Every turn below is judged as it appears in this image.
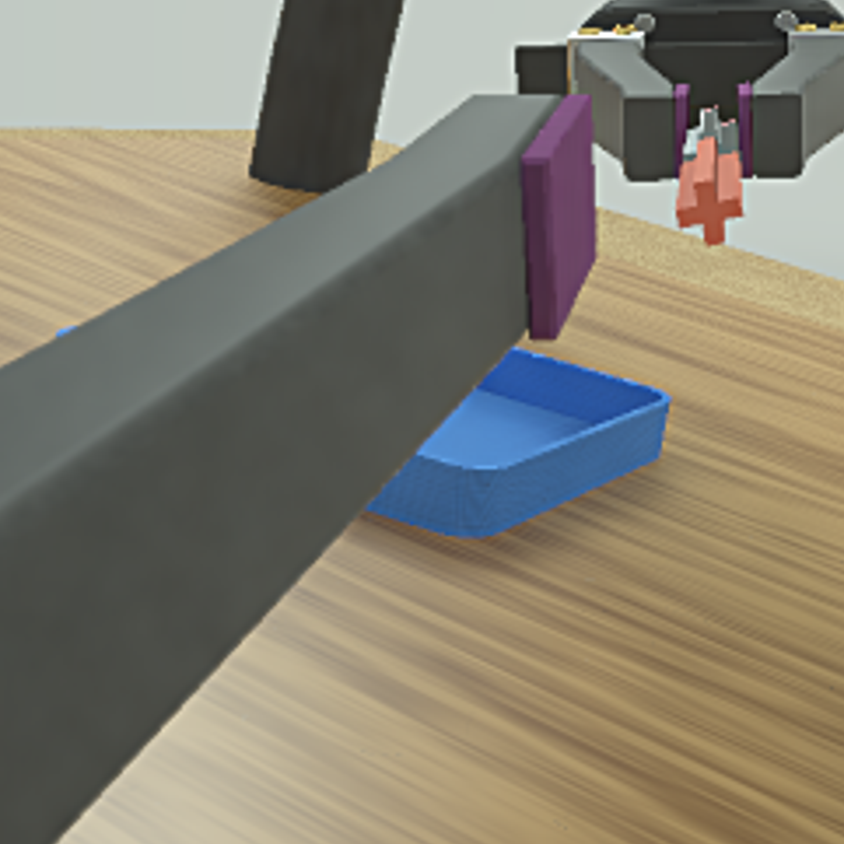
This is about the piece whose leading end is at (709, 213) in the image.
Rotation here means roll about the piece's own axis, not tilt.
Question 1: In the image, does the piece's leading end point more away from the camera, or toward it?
Toward
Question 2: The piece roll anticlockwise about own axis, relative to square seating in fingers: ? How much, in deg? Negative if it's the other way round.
10
